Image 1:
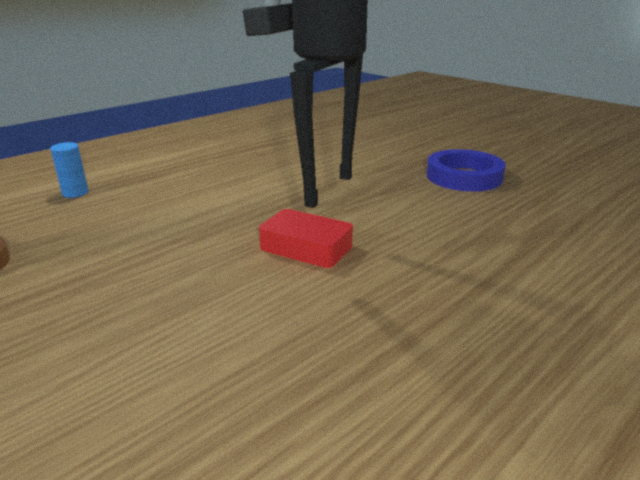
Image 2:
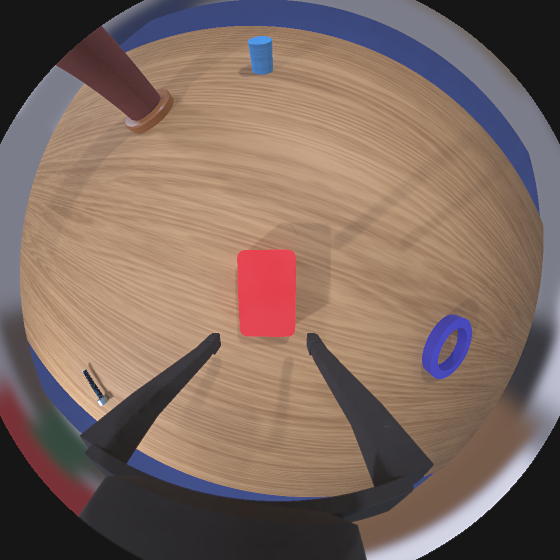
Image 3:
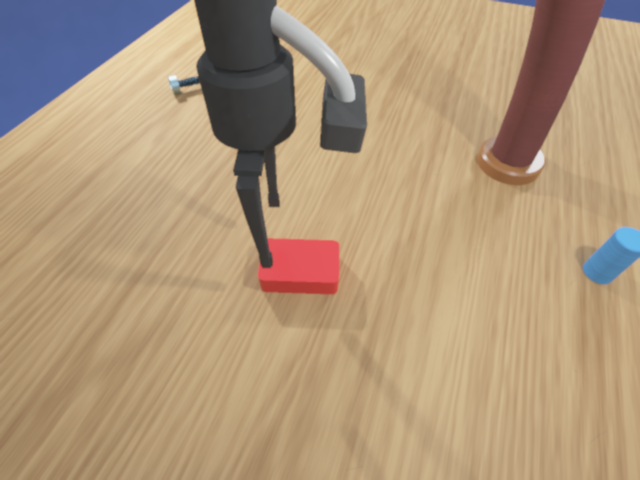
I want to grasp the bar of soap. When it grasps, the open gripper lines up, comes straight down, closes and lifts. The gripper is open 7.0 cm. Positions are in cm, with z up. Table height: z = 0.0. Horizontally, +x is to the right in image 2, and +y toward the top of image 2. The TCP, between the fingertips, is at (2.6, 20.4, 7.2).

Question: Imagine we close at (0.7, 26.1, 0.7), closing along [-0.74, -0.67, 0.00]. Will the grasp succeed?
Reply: No
